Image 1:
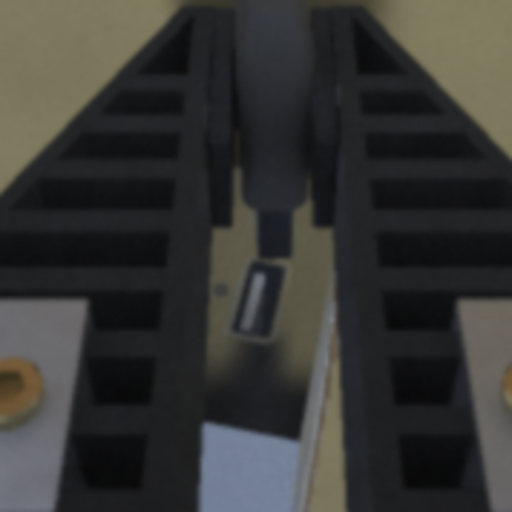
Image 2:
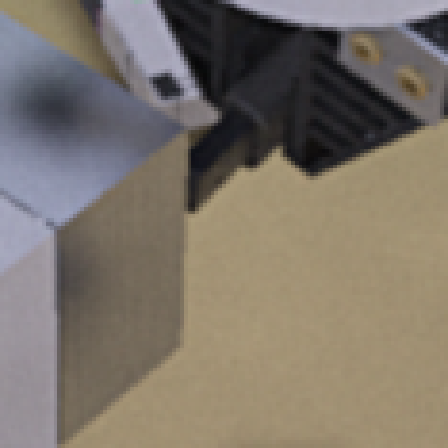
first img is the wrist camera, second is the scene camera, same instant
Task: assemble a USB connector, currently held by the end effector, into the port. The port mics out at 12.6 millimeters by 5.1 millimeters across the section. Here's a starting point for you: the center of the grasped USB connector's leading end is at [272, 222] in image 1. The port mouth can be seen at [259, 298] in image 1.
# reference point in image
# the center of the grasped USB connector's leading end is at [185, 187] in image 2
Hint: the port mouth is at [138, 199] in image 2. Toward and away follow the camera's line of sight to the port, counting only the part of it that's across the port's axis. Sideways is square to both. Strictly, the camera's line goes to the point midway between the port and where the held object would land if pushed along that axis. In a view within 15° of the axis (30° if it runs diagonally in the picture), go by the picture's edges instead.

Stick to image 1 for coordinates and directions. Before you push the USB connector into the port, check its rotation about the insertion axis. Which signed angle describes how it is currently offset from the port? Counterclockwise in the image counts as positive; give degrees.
+14°

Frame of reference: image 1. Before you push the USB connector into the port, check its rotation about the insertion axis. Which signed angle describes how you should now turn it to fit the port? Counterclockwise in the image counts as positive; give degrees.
-14°

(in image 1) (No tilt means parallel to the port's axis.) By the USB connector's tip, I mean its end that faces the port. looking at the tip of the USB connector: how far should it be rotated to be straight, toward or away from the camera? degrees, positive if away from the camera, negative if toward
-8°

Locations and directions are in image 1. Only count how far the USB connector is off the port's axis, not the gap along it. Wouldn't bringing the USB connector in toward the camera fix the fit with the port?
Yes

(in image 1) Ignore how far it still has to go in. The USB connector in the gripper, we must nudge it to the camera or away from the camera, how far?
To the camera, 4.5 mm.

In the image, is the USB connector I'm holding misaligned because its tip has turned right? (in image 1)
Yes

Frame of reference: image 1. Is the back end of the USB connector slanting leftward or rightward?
It slants leftward.
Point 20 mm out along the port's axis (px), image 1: [267, 187]
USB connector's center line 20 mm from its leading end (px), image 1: [272, 119]
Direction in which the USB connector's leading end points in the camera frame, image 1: [0.00, 0.75, 0.66]
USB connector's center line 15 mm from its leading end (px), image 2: [251, 122]
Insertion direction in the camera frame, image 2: [-0.58, 0.49, -0.65]
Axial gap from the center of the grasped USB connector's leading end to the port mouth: 9.7 mm
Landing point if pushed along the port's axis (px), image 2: [140, 223]
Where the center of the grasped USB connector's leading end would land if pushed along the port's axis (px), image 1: [268, 273]
